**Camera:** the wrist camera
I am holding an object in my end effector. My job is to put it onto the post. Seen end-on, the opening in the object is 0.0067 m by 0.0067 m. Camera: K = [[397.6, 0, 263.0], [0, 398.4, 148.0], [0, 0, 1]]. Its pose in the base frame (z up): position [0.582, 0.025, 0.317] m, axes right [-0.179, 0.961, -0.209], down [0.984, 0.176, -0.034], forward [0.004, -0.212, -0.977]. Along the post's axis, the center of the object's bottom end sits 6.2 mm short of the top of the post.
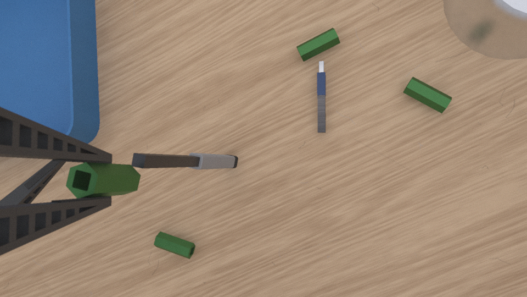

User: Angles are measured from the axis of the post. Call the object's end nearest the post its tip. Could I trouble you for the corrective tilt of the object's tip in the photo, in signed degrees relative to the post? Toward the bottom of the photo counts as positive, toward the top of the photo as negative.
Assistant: -2.0°
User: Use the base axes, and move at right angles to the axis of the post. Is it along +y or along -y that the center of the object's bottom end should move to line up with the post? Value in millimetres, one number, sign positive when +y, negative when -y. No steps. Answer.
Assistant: 0
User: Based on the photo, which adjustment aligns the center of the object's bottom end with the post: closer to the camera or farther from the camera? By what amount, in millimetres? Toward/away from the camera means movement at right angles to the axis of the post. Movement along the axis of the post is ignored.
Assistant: Closer, 2 mm
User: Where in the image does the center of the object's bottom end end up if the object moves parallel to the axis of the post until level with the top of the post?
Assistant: [134, 179]
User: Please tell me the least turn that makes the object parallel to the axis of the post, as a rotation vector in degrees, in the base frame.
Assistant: [0, 2, 0]
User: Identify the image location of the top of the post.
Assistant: [138, 160]
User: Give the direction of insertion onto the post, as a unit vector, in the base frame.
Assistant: [0.00, 0.00, -1.00]
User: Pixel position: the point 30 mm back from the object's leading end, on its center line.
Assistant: [84, 180]
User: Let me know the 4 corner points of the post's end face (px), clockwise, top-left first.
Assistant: [133, 152], [145, 155], [143, 168], [131, 166]
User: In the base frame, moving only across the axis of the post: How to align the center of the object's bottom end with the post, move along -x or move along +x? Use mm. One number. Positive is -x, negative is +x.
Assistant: 9
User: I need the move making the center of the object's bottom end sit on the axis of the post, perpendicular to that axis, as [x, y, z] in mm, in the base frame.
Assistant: [-8.6, 0.1, 0.0]
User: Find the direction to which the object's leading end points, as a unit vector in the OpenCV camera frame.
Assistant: [0.20, 0.07, 0.98]
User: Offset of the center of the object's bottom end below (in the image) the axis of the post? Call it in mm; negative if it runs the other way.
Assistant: 8
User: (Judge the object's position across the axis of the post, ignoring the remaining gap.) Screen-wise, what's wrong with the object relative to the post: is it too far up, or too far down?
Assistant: It's too far down on the screen.
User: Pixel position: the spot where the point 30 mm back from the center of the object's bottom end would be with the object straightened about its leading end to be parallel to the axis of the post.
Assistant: [83, 183]
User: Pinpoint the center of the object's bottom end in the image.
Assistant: [127, 179]
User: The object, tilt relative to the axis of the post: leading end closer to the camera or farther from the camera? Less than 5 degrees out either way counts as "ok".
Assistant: ok
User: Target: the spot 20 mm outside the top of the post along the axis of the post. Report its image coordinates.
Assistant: [113, 160]
